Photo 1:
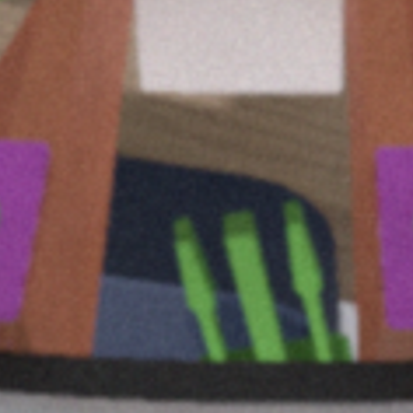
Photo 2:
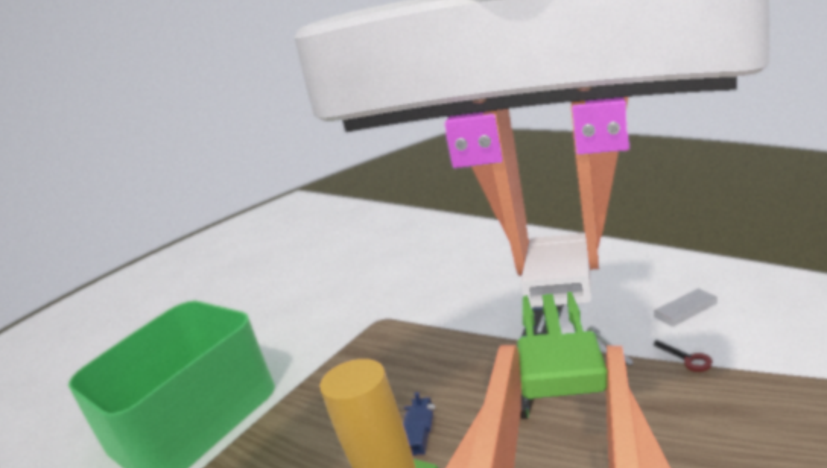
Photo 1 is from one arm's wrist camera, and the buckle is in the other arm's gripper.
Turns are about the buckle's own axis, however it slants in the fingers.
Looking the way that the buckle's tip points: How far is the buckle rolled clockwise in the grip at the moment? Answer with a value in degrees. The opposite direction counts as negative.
0

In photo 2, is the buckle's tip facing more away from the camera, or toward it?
Away
